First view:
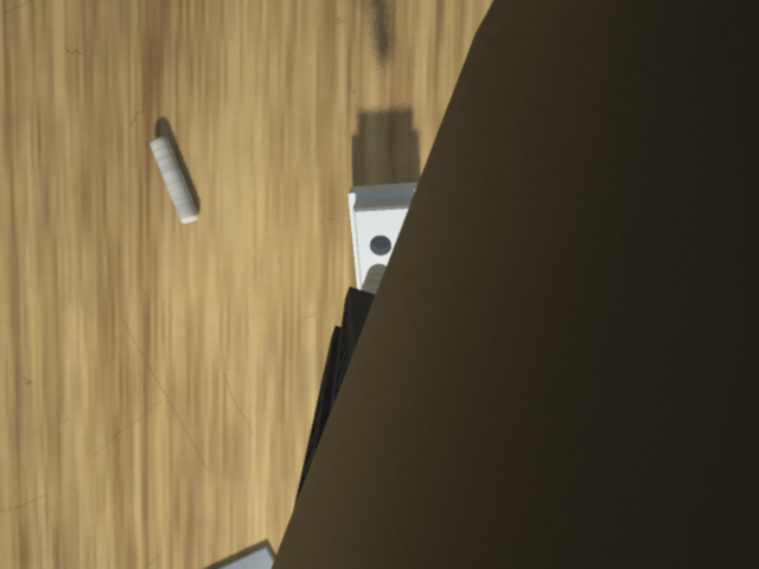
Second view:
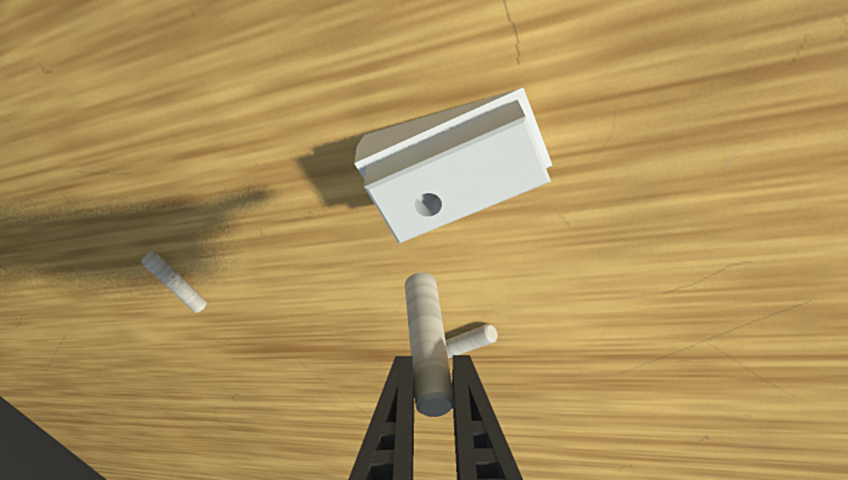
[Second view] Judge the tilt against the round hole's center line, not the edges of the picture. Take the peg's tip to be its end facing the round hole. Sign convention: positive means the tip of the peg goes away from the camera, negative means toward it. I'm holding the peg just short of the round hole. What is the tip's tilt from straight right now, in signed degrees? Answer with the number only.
-4
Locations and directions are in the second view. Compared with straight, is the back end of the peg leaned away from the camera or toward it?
Away from the camera
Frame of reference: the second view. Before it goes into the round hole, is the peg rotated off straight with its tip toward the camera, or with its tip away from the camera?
It's rotated with its tip toward the camera.
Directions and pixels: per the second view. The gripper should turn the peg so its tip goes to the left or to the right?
So the tip goes to the right.
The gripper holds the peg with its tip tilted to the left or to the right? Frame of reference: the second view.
The tip is tilted to the left.
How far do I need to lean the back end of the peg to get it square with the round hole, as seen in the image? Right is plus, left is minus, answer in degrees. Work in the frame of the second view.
-2°
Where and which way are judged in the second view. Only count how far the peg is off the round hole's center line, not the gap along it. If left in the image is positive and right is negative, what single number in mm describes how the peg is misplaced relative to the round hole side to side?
+3.7 mm
